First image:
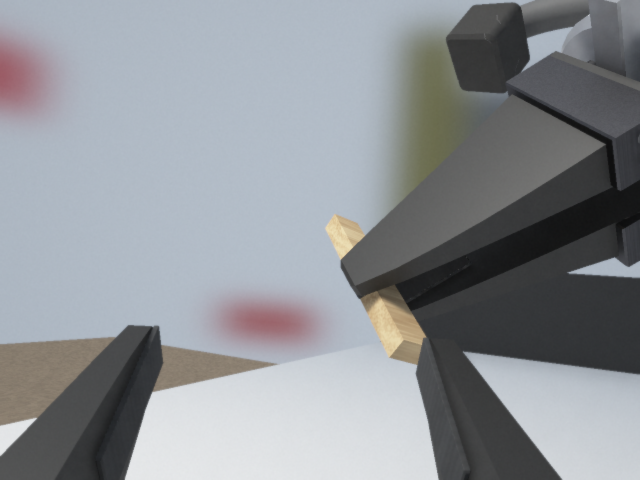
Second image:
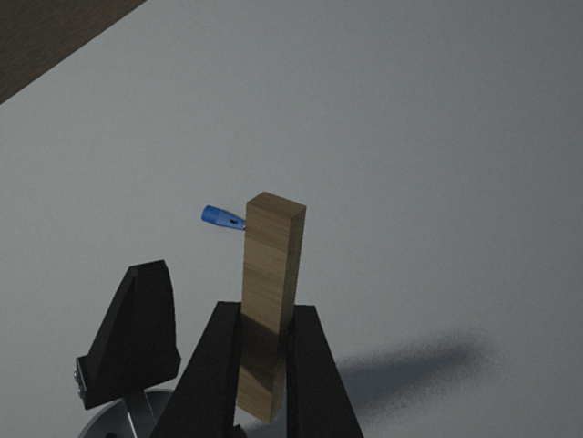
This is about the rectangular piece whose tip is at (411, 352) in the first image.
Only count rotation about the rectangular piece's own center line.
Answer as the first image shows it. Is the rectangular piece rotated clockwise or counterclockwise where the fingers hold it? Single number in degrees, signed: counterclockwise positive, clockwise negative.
30
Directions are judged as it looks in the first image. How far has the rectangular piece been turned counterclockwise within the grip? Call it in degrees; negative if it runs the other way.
30
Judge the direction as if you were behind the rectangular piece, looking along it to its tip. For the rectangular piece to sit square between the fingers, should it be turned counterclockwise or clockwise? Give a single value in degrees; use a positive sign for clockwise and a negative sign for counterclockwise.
-30
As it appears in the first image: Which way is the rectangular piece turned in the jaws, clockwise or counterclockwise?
Counterclockwise
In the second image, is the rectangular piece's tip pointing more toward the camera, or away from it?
Away
